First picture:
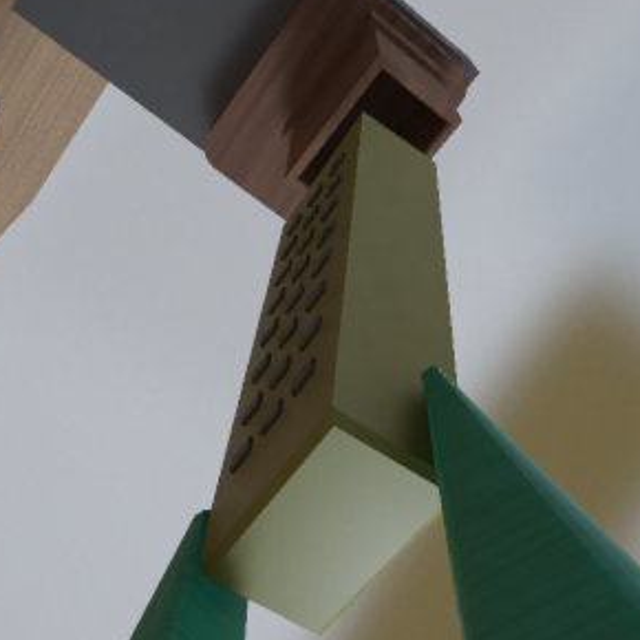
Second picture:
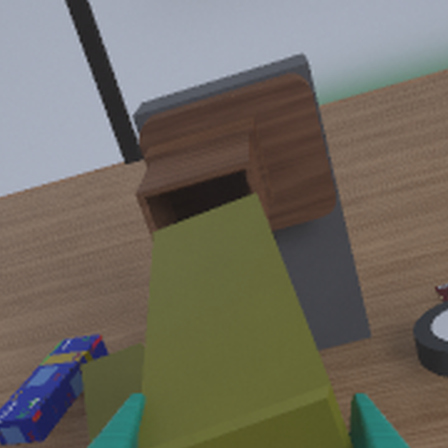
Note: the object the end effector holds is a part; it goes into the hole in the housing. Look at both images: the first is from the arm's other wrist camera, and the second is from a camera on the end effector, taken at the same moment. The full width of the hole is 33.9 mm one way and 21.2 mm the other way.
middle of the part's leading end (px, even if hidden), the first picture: [357, 193]
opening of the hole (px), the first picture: [372, 150]
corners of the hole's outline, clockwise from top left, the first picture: [382, 68], [448, 123], [363, 227], [298, 178]
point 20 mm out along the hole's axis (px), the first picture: [375, 172]
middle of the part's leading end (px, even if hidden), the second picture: [216, 241]
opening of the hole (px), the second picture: [203, 215]
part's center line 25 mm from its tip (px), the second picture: [221, 269]
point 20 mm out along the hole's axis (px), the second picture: [200, 235]
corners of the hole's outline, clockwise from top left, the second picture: [145, 199], [243, 170], [261, 231], [166, 257]
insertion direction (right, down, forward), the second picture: [0.00, -0.49, 0.87]
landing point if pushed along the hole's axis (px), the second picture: [219, 215]
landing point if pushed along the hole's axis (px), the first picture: [355, 163]

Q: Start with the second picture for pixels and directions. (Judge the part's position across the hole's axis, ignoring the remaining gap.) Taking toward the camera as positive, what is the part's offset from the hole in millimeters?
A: 1 mm

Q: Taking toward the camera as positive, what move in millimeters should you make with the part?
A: -1 mm

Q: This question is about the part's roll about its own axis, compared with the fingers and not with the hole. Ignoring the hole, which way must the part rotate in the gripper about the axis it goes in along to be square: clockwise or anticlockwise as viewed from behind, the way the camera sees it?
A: clockwise

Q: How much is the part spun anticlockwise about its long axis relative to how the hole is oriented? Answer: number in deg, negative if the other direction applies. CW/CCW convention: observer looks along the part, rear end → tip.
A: 4

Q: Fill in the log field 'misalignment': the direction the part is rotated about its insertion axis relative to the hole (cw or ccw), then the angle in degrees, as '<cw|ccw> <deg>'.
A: ccw 4

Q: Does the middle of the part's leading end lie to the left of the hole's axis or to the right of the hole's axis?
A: right

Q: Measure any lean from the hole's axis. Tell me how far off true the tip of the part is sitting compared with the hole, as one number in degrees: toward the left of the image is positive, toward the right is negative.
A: 5°

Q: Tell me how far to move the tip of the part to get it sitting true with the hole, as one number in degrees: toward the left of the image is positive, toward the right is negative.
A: -5°

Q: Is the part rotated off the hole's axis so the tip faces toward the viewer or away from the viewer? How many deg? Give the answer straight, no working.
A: 2° away
